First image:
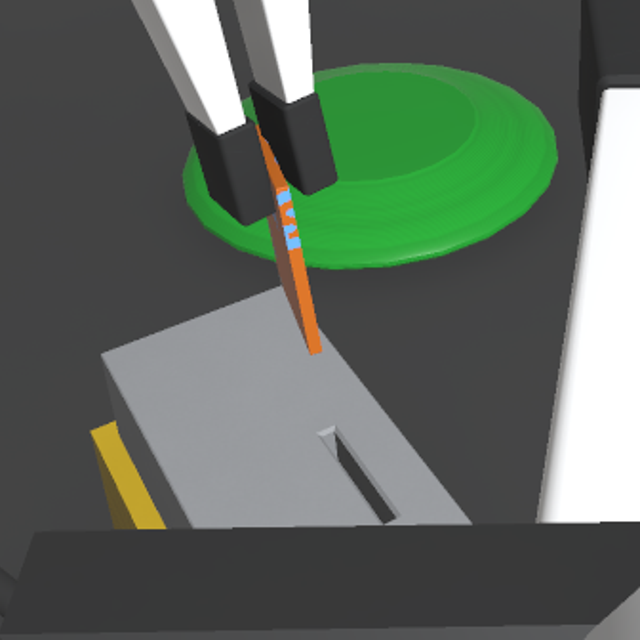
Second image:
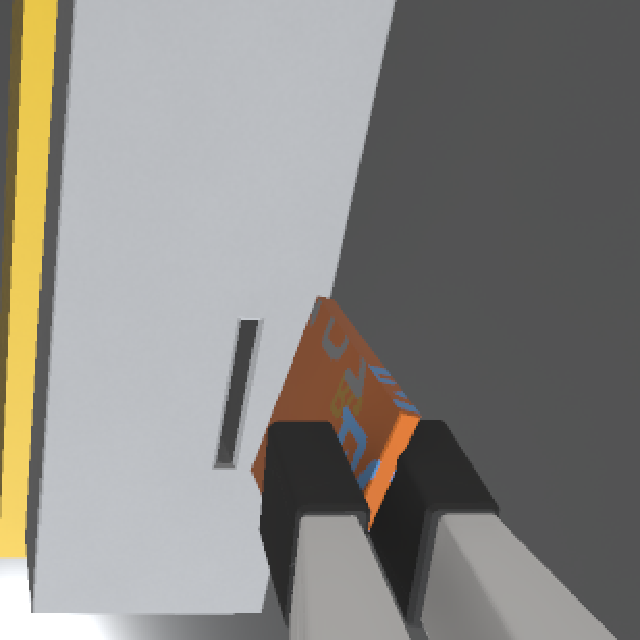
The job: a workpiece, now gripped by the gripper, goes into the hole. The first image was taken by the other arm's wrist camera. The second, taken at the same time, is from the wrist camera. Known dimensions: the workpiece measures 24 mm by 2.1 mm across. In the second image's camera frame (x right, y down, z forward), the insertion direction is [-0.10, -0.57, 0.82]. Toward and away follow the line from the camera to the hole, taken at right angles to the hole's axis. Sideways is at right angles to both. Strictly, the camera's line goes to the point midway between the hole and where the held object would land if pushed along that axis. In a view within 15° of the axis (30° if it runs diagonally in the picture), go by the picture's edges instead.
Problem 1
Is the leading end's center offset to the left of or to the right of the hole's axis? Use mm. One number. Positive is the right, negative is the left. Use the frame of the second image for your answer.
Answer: 6.9

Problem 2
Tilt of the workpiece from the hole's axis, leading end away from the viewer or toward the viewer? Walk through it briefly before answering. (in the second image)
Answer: Leading end at x=290, y=387
10 mm back along its center line: x=309, y=423
If it were straight, that would be at x=311, y=429
The difference has a component of 6.3 px toward the viewer
At about 7.04 px/mm, that's 6.3 / 7.04 = 0.9 mm
Its rear end leans asin(0.9 / 10) = 5° that way, so its leading end points away from the viewer
Final answer: Away

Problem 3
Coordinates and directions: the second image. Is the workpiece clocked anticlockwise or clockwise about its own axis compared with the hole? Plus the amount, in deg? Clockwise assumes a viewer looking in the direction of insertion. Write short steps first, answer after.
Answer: Across its leading end, its midline runs from x=258, y=470 to x=325, y=297
Matched to the hole, that would run from x=275, y=472 to x=306, y=294
So it's rolled about 11° clockwise
Final answer: Clockwise, 11°

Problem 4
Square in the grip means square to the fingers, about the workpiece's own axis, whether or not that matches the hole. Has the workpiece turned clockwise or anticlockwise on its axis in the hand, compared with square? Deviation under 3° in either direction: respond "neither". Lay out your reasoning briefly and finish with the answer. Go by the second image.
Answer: Across its leading end, its midline runs from x=258, y=470 to x=325, y=297
Square in the fingers, that would run from x=282, y=472 to x=298, y=294
So it's rolled about 15° clockwise
Final answer: Clockwise

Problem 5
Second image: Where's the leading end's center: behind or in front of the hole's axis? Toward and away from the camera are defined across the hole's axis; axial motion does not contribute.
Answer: In front
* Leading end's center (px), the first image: x=300, y=316
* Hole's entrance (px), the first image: x=357, y=473
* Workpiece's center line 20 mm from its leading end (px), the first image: x=280, y=218
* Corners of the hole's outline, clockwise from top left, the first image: x=321, y=434, x=333, y=428, x=396, y=515, x=382, y=521
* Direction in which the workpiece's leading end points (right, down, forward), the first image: [0.11, 0.90, 0.42]
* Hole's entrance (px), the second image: x=237, y=396
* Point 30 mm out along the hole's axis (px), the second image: x=286, y=513
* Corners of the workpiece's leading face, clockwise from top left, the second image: x=316, y=295, x=333, y=299, x=265, y=472, x=250, y=469
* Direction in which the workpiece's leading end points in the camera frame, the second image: [-0.07, -0.50, 0.86]
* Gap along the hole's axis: 24.7 mm
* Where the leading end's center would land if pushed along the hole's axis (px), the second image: x=247, y=301
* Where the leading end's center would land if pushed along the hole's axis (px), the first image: x=315, y=423
